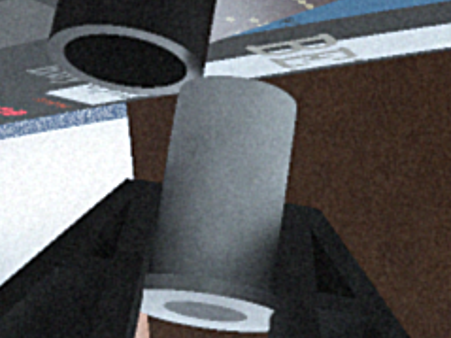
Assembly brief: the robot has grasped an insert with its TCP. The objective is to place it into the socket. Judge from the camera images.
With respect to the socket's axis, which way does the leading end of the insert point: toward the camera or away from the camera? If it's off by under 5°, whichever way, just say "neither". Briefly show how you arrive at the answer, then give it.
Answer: Leading end at [237, 100]
20 mm back along its center line: [216, 238]
If it were straight, that would be at [216, 238]
The difference has a component of 0.0 px toward the camera
At about 2.02 px/mm, that's 0.0 / 2.02 = 0.0 mm
Its rear end leans asin(0.0 / 20) = 0° that way
Final answer: neither

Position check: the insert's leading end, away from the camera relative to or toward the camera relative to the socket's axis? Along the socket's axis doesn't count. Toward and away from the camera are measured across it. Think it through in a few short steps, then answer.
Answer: Leading end at [237, 100], socket at [125, 62]
Gap along the axis ≈ 2.2 mm
Pushed straight in, it lands at [240, 86]
Its miss has a component of 3.8 px away from the camera
Scale that way ≈ 2.88 px/mm
Offset = 3.8 / 2.88 = 1.3 mm
Final answer: Away

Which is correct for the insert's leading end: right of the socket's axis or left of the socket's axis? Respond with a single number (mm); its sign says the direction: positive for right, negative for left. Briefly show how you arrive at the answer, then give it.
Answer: Leading end at [237, 100], socket at [125, 62]
Gap along the axis ≈ 2.2 mm
Pushed straight in, it lands at [240, 86]
Its miss has a component of 117.5 px right
Scale that way ≈ 7.24 px/mm
Offset = 117.5 / 7.24 = 16.2 mm
Final answer: 16.2

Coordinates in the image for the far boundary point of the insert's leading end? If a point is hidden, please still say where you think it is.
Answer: [231, 121]

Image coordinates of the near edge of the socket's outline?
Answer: [126, 35]

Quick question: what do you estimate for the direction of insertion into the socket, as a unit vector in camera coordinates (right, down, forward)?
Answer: [0.13, -0.95, 0.27]

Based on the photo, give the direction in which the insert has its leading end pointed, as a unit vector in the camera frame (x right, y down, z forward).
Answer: [0.13, -0.95, 0.27]

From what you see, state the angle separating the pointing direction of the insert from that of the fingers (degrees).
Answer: 46

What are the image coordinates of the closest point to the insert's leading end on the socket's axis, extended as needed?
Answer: [122, 76]

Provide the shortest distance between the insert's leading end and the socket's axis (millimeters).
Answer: 16.3
